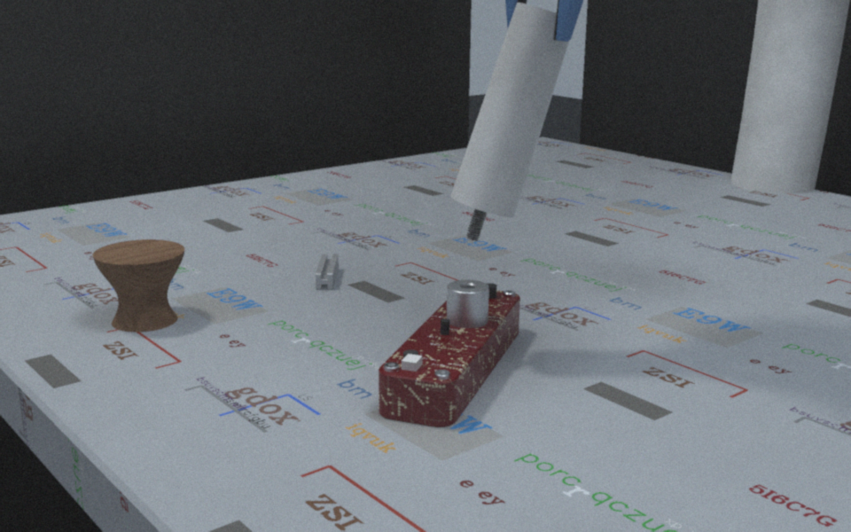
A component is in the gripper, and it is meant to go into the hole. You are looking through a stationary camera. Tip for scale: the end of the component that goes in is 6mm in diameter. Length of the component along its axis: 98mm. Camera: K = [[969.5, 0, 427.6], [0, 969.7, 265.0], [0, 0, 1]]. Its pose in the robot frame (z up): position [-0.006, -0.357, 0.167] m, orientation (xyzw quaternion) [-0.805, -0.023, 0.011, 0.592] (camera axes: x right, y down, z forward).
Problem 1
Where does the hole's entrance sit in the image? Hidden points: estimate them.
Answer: [468, 285]
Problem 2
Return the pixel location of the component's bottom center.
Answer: [471, 239]
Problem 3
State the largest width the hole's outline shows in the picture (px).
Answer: 15
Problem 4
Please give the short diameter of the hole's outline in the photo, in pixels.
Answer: 5
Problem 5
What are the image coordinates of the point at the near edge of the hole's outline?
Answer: [468, 288]
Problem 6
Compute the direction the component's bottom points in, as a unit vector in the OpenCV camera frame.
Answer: [-0.30, 0.93, 0.21]
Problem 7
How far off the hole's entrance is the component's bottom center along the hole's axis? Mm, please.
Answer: 20.0 mm
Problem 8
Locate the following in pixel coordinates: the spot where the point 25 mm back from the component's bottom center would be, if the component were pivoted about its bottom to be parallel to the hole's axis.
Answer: [472, 181]
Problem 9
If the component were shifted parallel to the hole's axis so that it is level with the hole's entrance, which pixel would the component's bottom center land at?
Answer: [470, 284]
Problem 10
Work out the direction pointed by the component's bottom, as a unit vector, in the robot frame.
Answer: [-0.29, -0.10, -0.95]
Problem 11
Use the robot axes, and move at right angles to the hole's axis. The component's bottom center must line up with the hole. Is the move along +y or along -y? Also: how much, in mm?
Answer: 2.4 mm -y
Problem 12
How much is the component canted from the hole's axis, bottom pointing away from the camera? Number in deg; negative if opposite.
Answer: -6
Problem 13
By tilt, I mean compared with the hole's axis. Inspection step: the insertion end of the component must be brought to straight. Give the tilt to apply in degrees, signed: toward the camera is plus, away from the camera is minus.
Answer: -6°
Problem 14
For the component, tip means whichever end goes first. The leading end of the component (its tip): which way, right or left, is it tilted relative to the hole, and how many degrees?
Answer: Left, 17°
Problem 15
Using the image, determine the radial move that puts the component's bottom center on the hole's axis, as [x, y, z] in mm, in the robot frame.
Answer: [-1.0, -2.4, 0.0]
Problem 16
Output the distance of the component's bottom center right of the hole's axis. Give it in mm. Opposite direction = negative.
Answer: 1.0
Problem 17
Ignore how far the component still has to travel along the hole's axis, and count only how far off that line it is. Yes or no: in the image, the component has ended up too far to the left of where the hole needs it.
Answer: No
